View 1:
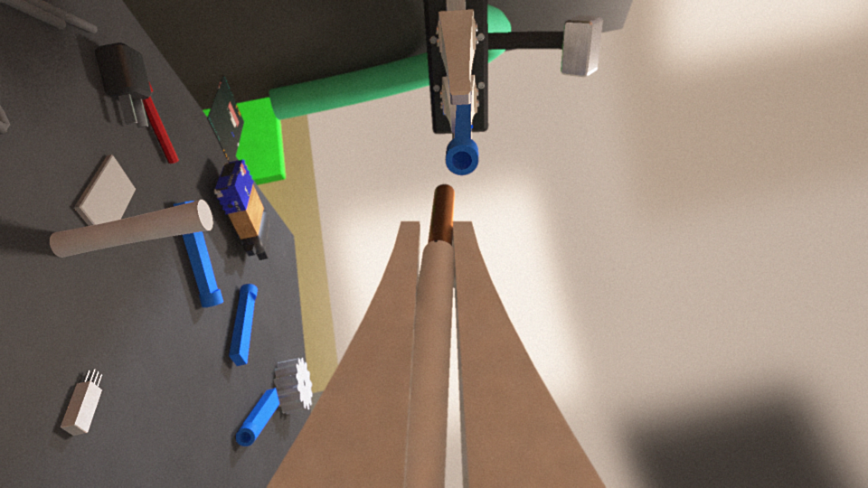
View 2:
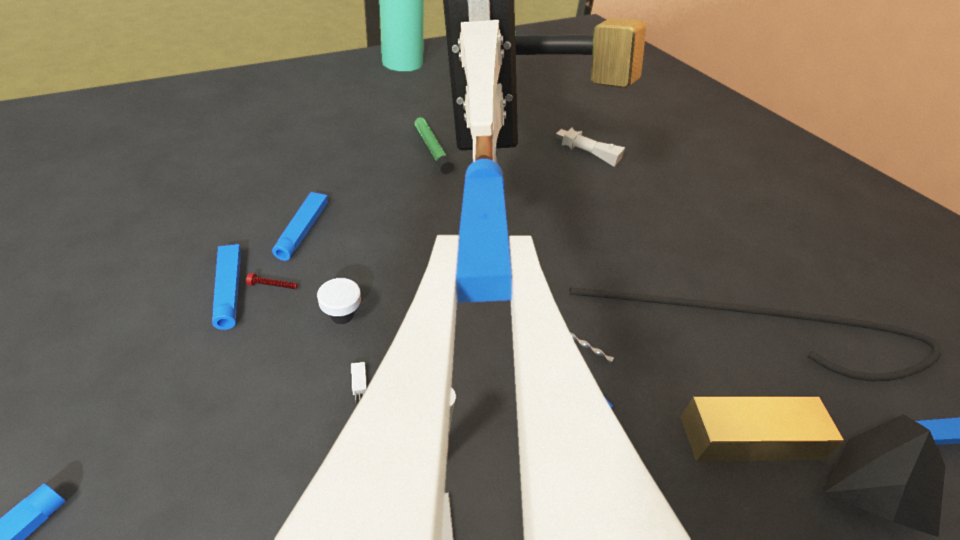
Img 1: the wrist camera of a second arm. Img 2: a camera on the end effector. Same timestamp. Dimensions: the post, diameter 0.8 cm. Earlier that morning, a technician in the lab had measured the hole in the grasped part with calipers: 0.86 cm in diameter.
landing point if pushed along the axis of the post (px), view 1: x=460, y=192
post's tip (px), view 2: x=483, y=163
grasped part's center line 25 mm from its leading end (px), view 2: x=484, y=204
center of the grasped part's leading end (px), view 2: x=484, y=176
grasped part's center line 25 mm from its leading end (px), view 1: x=462, y=139
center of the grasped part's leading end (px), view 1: x=461, y=160
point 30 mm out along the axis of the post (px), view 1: x=447, y=161
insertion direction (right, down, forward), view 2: [0.00, -0.54, 0.84]
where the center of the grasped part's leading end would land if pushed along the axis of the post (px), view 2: x=484, y=150
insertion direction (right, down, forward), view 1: [-0.06, 0.56, -0.83]
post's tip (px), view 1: x=444, y=193
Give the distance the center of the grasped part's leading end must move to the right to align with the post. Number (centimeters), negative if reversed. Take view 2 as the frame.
-0.02
